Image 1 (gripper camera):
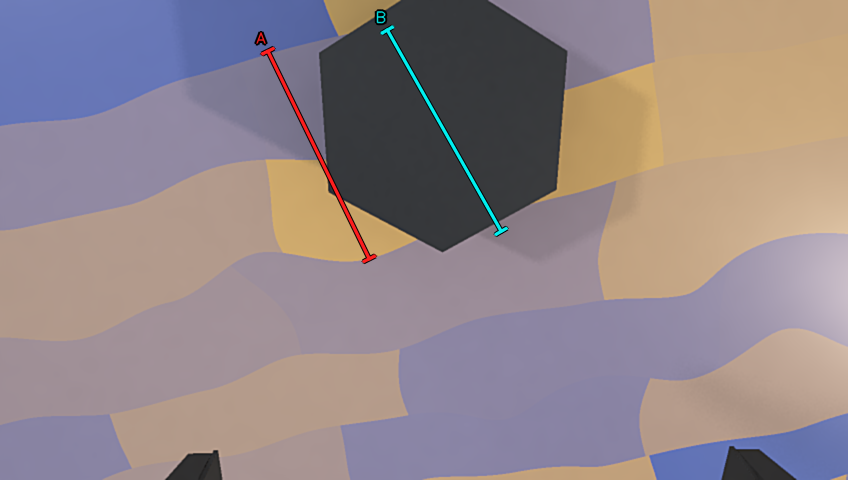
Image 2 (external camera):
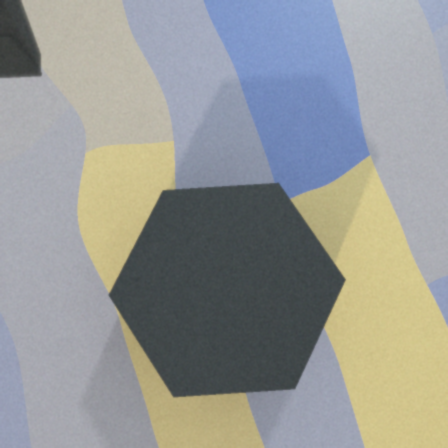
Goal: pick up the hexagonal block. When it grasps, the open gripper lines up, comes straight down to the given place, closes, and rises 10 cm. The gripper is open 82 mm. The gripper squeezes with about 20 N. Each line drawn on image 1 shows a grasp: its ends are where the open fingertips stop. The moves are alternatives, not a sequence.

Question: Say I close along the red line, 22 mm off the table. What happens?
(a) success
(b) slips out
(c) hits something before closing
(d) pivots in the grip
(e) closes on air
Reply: b

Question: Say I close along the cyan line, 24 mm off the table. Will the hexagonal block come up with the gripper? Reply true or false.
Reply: false
